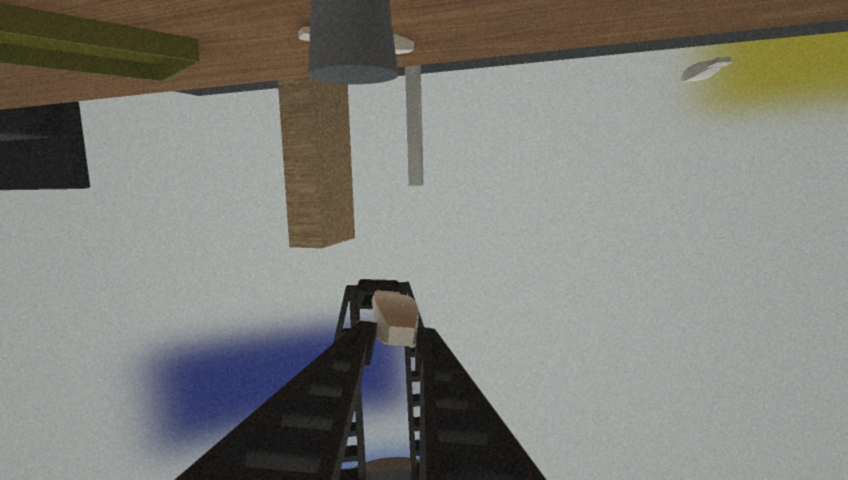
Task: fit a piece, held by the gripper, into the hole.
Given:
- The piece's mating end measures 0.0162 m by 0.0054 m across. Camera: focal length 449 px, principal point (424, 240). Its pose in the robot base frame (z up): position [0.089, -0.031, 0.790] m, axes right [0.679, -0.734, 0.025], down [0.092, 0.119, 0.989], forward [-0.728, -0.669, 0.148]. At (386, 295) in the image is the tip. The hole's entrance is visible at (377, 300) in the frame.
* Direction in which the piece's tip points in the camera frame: [-0.14, -0.04, 0.99]
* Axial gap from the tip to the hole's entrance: 1.5 mm
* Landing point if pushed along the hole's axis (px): (386, 294)
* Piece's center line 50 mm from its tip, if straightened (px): (385, 326)

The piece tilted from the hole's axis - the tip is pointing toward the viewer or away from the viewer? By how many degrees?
Away, 7°

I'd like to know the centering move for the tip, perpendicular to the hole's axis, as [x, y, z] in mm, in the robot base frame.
[-3.4, 4.2, 3.2]

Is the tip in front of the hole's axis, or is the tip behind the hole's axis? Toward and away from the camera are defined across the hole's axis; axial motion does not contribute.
In front

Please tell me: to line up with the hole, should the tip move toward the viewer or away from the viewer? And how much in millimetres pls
Away, 3.8 mm

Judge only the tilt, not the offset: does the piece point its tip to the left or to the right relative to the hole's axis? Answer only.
Left

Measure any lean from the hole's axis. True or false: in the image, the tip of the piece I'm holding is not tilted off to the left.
False

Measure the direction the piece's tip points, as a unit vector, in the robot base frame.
[-0.82, -0.56, 0.10]

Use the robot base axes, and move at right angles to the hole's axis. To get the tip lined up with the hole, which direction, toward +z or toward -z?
+z

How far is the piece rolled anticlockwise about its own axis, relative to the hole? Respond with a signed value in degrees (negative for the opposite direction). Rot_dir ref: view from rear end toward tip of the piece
-4
